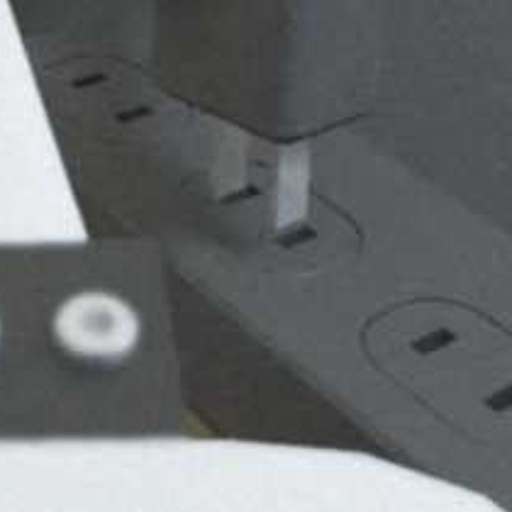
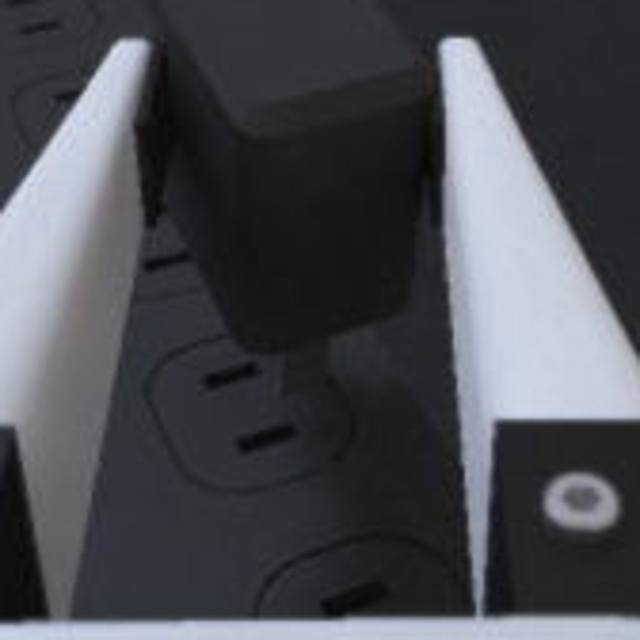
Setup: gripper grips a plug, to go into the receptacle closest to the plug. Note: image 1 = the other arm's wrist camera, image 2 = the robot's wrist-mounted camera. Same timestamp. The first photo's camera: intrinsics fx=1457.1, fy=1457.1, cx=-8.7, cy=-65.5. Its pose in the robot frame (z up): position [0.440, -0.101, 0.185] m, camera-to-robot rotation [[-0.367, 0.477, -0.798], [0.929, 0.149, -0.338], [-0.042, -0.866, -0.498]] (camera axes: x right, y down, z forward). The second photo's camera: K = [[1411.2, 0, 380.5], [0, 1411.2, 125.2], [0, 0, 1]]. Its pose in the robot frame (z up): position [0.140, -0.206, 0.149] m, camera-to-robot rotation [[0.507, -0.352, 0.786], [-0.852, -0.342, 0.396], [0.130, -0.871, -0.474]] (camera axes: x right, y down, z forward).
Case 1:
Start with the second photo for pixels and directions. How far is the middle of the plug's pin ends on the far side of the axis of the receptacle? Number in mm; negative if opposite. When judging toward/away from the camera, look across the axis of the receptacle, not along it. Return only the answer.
4.2

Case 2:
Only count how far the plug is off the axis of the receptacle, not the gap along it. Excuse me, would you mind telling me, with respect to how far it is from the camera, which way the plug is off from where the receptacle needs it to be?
Too far from the camera

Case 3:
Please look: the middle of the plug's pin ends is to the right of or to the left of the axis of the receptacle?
right

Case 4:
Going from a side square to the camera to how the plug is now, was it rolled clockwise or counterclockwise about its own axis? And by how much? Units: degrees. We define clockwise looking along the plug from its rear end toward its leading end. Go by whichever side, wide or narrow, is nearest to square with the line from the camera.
counterclockwise, 24°

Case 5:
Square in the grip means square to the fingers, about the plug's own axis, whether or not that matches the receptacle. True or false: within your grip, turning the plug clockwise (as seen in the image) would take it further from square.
False

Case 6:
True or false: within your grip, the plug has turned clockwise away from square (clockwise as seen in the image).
False

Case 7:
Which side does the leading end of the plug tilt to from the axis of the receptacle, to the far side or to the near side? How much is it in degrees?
far side, 10°

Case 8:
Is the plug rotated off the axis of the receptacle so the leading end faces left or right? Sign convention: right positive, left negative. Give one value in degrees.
-3

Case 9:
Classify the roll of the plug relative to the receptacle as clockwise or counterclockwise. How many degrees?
counterclockwise, 1°
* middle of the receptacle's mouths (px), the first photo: [267, 215]
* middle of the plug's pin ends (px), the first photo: [256, 208]
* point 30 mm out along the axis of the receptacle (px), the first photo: [298, 51]
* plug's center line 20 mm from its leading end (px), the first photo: [261, 87]
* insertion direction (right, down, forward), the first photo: [-0.07, 0.90, 0.43]
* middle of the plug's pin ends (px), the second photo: [282, 351]
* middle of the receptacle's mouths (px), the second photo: [248, 406]
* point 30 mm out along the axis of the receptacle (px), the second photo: [236, 215]
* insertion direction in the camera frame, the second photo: [0.00, 0.85, 0.53]
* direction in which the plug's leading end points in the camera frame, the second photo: [-0.06, 0.75, 0.66]
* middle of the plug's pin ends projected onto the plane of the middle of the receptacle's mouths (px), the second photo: [283, 381]
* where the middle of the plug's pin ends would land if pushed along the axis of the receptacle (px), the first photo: [251, 235]

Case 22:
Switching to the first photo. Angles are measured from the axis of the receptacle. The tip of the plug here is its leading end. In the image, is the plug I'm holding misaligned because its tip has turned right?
Yes

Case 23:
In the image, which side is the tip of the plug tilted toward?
Right
